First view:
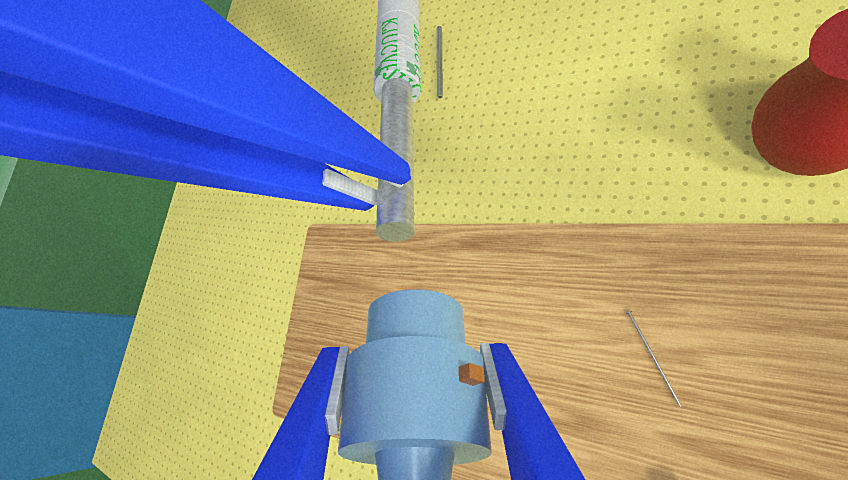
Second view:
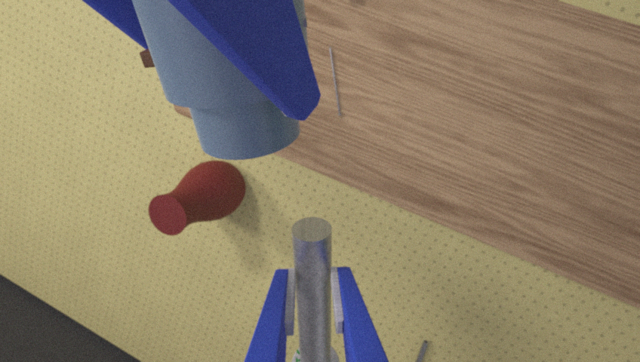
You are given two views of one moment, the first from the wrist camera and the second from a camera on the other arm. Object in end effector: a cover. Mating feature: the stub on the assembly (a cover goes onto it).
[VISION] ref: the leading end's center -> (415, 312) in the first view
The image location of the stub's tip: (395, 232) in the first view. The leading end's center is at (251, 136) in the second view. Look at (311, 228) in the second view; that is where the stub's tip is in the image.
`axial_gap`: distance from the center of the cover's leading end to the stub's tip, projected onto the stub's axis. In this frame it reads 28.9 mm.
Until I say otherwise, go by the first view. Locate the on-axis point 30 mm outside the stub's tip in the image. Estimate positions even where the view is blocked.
(393, 333)
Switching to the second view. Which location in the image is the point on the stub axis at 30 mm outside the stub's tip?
(308, 124)
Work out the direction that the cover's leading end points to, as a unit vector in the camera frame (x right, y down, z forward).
[0.08, 0.84, 0.54]
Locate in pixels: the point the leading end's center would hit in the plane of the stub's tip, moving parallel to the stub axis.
(263, 238)
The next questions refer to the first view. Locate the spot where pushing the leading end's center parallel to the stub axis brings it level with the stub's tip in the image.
(414, 208)
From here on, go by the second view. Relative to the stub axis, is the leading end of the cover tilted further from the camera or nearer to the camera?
further
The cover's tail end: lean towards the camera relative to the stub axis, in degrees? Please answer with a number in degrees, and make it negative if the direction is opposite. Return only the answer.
4
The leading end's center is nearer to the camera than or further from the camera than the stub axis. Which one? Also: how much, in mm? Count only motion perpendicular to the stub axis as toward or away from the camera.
3 mm nearer
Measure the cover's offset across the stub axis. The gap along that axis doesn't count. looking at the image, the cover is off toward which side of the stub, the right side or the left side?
the left side
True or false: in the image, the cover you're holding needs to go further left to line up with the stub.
False
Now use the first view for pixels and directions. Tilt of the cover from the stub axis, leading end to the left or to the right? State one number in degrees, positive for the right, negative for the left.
1
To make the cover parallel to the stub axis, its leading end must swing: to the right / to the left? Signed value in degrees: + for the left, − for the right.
1
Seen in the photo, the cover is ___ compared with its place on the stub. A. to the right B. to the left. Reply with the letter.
A
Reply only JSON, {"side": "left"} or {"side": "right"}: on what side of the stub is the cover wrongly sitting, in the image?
{"side": "right"}
